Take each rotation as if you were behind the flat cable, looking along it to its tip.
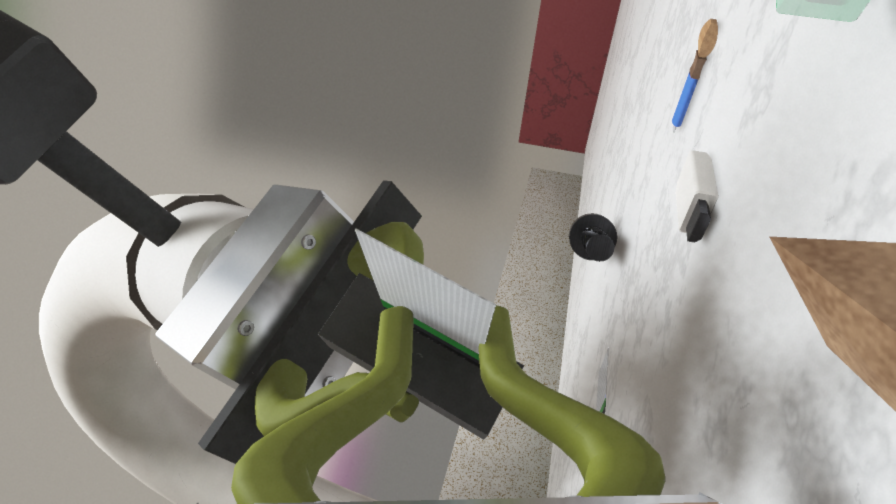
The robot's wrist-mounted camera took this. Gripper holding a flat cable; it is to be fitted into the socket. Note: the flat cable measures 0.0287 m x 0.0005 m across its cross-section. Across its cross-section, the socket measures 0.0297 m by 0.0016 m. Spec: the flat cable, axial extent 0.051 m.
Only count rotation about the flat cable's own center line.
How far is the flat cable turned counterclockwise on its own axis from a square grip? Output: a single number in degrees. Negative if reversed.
-31
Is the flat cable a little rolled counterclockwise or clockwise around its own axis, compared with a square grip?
clockwise
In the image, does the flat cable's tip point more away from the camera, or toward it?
away
